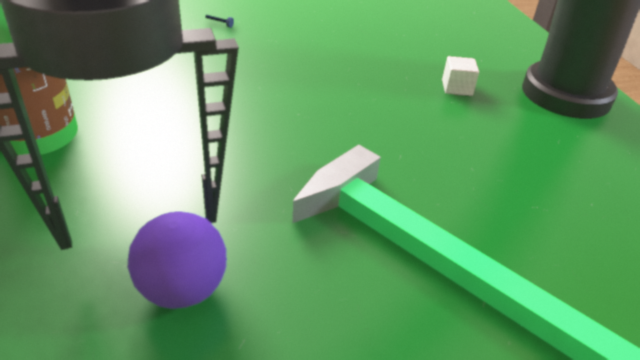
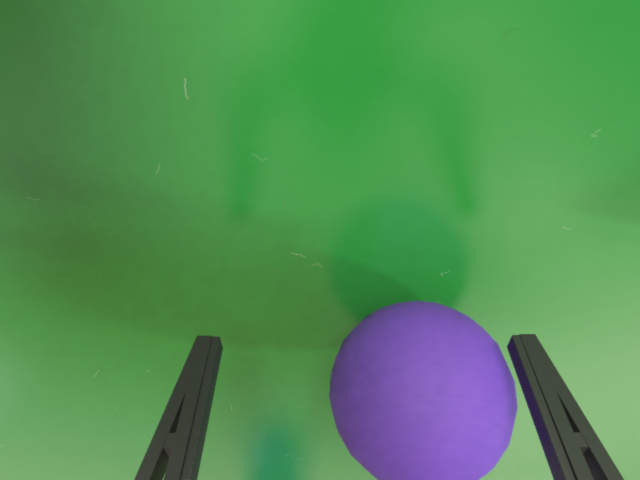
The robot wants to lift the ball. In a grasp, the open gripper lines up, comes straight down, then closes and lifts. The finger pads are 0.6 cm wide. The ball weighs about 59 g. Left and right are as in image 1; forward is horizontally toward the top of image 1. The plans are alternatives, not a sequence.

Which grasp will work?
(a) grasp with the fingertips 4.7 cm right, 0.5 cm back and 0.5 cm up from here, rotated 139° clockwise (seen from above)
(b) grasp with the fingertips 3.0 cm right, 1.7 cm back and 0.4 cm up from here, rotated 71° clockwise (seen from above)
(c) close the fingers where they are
(b)

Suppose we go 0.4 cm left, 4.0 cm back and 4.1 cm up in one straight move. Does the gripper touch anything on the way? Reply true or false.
true

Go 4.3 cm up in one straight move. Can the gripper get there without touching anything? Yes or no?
Yes
